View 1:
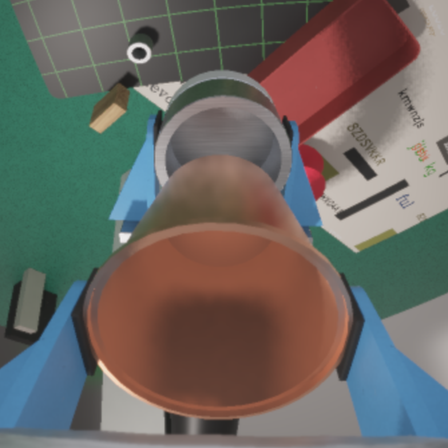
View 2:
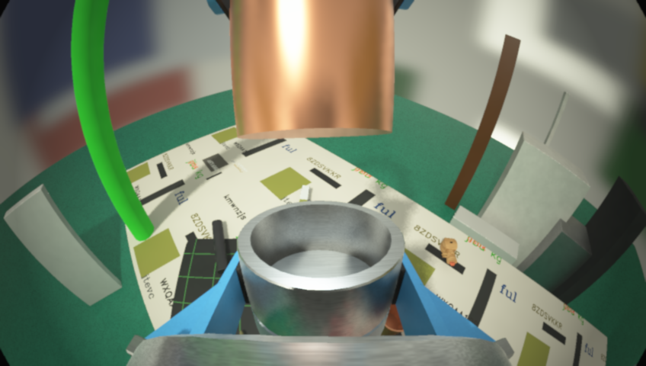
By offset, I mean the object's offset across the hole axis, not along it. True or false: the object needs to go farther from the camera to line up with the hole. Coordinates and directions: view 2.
True
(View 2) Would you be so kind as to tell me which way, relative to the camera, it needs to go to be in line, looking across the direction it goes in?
Away from the camera
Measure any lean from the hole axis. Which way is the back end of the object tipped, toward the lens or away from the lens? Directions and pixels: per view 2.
Away from the lens
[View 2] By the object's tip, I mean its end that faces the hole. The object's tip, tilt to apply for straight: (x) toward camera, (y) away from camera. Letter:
y
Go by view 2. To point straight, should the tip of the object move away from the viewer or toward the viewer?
away
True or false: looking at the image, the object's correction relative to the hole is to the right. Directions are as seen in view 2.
True
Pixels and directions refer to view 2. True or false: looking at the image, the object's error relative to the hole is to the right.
False
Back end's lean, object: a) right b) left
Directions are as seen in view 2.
b
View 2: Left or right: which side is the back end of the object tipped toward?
Left
